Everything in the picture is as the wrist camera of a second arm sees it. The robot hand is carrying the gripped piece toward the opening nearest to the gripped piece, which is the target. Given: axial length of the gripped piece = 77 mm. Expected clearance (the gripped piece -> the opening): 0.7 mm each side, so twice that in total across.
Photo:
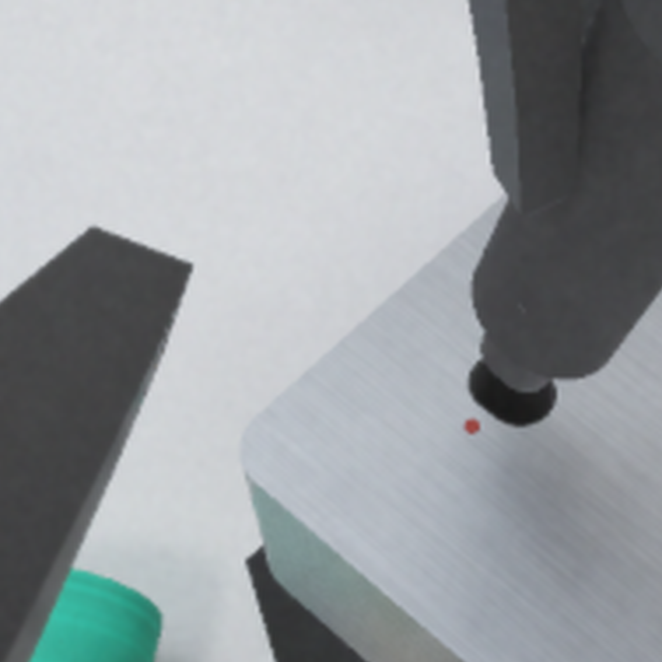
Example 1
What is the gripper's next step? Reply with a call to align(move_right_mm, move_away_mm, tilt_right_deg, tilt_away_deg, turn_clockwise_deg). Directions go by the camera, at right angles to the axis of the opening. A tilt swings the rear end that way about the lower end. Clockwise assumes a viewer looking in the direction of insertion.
align(-0.4, 2.8, -11, 9, 1)

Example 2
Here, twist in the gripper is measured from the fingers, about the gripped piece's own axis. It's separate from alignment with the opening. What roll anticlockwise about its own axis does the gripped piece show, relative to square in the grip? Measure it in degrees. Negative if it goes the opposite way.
21

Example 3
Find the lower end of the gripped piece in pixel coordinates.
(516, 358)

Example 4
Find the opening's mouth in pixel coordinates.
(512, 388)

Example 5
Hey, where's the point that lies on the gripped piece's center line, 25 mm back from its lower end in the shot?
(565, 275)

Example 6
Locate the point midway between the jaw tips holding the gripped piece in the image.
(638, 147)

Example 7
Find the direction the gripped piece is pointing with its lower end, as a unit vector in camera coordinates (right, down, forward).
[-0.21, 0.32, 0.92]

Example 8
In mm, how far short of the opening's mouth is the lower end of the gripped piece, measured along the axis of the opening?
12.1 mm

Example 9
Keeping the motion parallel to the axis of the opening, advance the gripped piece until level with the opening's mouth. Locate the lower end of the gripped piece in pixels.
(514, 407)
